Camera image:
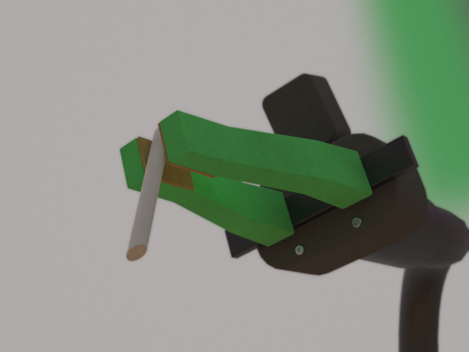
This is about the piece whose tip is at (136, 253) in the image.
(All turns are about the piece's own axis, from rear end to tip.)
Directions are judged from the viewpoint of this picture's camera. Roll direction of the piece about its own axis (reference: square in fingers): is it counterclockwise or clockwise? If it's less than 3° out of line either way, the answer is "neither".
counterclockwise
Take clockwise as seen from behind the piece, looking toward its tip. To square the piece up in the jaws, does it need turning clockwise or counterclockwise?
counterclockwise
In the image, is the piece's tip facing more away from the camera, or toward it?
toward
